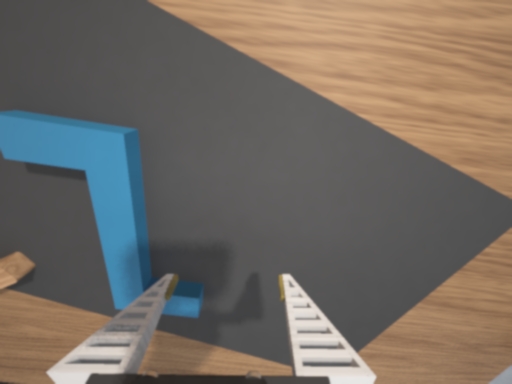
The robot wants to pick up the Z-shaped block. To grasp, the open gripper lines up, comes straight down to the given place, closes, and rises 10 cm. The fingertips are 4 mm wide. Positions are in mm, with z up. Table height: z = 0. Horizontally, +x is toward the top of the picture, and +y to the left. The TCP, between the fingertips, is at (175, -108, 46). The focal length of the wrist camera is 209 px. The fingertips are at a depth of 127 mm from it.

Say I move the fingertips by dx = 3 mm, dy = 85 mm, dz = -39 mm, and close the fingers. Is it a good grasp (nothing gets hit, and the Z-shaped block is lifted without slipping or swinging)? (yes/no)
yes
